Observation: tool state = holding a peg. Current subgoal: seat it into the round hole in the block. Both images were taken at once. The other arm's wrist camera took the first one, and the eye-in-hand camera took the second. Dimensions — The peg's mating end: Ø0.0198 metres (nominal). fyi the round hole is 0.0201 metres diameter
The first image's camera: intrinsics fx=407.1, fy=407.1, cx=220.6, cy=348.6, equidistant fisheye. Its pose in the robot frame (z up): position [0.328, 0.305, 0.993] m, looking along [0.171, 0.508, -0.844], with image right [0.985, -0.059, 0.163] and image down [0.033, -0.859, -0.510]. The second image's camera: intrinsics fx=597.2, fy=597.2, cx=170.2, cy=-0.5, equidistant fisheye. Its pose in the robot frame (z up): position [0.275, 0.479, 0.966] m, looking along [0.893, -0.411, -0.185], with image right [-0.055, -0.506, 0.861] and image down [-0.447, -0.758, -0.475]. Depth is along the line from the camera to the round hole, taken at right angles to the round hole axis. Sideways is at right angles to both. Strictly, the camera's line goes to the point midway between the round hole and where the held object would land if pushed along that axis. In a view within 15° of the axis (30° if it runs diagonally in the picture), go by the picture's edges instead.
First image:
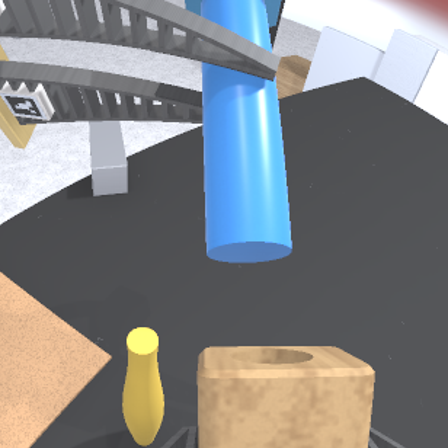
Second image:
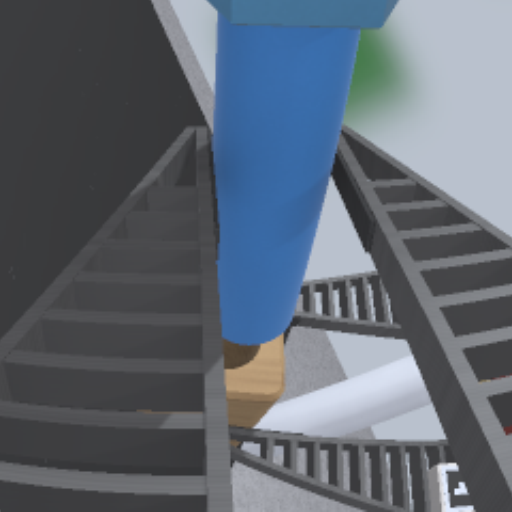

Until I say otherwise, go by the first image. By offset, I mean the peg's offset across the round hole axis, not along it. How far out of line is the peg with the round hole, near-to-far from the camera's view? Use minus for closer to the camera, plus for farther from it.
-0.9 mm
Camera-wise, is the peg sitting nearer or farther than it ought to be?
nearer
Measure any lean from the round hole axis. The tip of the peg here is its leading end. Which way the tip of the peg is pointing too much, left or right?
It points too much to the right.
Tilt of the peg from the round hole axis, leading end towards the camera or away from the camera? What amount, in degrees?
Towards, 10 degrees
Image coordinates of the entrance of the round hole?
(271, 355)
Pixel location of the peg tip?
(249, 253)
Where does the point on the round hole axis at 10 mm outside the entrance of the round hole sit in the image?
(272, 313)
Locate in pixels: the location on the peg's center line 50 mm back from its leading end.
(238, 80)
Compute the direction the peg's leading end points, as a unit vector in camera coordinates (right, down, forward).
[0.04, 1.00, -0.02]
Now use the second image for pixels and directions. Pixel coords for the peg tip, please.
(249, 306)
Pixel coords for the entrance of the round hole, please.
(223, 335)
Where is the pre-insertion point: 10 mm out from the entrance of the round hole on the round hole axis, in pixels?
(233, 316)
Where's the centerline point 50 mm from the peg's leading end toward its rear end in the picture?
(273, 148)
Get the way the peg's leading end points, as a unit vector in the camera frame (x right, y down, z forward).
[0.01, 0.86, 0.51]
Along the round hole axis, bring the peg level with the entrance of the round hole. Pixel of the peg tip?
(223, 353)
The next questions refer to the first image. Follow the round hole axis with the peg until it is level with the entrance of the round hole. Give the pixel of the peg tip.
(248, 355)
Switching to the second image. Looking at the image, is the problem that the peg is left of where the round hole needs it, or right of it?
It's right of it.
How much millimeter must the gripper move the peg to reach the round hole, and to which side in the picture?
2.2 mm to the left
